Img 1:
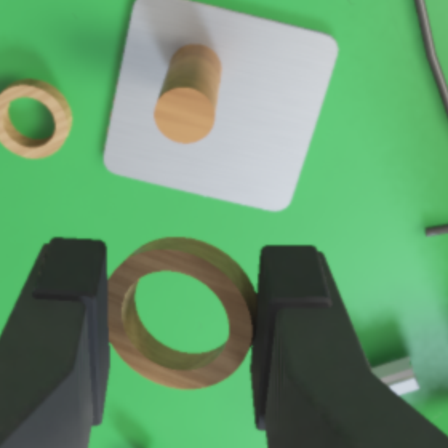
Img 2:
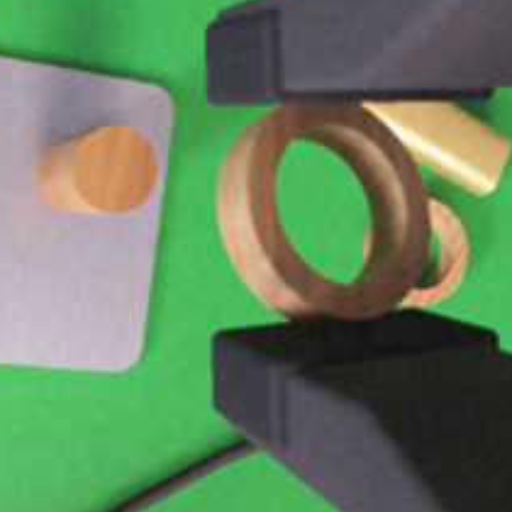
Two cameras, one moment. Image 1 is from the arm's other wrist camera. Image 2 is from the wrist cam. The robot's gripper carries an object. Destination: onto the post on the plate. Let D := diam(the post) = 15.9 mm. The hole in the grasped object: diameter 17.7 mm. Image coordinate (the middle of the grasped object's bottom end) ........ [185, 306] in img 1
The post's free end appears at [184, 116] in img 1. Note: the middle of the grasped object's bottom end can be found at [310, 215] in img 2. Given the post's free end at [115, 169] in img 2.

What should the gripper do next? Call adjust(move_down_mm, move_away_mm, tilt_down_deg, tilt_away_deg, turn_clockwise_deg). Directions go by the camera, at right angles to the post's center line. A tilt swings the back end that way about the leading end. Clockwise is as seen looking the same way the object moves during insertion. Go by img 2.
adjust(-7.8, -1.6, 13, -13, 0)
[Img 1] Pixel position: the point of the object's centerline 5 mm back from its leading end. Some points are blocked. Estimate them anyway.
[176, 319]
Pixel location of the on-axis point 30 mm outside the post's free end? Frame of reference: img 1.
[170, 173]
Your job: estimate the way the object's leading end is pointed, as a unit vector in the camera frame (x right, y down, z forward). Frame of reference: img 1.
[0.28, -0.11, 0.96]
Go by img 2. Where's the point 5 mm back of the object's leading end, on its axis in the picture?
[337, 205]
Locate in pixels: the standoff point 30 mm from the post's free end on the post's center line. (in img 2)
[166, 163]
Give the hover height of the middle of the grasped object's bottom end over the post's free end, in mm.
77.4 mm
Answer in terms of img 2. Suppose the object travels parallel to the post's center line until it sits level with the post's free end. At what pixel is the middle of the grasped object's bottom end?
[126, 212]
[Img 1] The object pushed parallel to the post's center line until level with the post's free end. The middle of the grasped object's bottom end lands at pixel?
[214, 112]
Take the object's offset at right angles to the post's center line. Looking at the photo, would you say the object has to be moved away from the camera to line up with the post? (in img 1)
Yes
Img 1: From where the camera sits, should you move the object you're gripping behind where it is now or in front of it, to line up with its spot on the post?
Behind
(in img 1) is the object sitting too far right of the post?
yes
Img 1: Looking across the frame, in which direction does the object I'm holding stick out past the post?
To the right.
